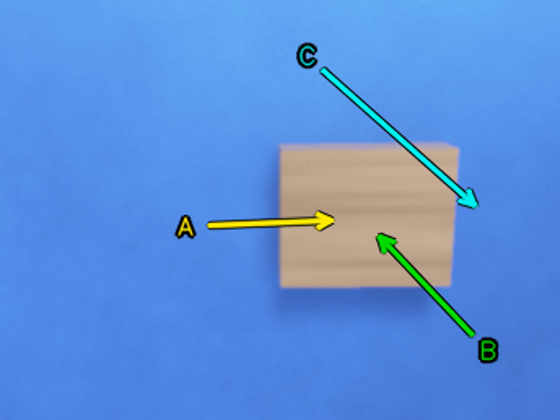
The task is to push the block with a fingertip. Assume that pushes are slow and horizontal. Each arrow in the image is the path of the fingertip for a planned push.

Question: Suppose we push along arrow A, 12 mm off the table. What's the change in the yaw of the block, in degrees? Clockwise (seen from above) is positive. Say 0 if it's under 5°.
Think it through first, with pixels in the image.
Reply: The push goes from (209, 225) to (331, 220).
In the image, it goes mostly right.
The center of mass is at (363, 214).
The push's line passes through the center of mass.
Pushing right, through the center of mass, slides it with almost no turn.
Answer: 0
